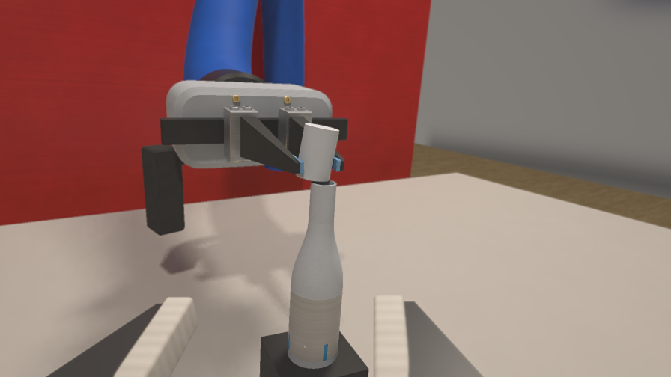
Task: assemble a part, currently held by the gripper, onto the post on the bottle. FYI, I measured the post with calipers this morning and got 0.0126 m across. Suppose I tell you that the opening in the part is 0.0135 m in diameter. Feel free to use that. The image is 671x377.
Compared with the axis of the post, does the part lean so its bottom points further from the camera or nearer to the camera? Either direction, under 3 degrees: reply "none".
none
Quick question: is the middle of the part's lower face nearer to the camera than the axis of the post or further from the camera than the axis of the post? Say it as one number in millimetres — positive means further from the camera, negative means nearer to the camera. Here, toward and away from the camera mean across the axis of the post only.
4.4
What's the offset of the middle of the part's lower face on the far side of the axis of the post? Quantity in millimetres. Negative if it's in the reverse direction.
4.4
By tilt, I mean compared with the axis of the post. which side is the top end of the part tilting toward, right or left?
right
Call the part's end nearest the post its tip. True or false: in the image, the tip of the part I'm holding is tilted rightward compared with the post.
False
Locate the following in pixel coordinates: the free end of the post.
(323, 182)
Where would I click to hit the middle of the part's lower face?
(312, 177)
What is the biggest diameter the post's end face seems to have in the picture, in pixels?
26
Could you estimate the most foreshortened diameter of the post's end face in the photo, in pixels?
6
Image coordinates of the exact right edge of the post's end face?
(336, 183)
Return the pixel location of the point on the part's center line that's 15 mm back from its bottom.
(318, 147)
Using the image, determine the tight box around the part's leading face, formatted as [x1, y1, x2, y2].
[295, 172, 328, 182]
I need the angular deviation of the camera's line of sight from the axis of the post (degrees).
76
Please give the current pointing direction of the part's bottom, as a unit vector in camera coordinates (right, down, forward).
[-0.21, 0.95, 0.22]
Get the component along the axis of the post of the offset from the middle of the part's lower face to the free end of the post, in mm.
1.2
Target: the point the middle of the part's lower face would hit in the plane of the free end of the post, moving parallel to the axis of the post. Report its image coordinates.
(312, 179)
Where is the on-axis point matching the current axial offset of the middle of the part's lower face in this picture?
(323, 180)
